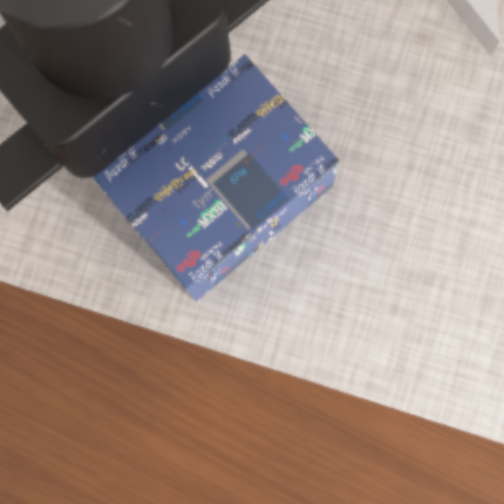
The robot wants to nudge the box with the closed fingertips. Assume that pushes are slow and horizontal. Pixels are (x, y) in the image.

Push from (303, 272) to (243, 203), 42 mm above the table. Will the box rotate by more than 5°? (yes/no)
no
